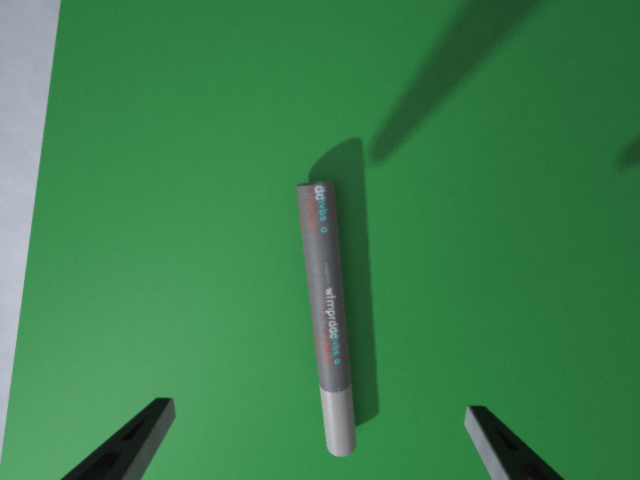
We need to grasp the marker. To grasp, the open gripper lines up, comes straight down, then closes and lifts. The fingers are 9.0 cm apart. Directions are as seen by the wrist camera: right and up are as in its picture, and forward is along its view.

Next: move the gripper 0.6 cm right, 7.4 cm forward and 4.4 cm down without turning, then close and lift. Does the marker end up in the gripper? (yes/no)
yes

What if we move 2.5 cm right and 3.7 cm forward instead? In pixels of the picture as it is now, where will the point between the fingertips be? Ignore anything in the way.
[379, 364]

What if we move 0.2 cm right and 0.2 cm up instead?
[325, 405]
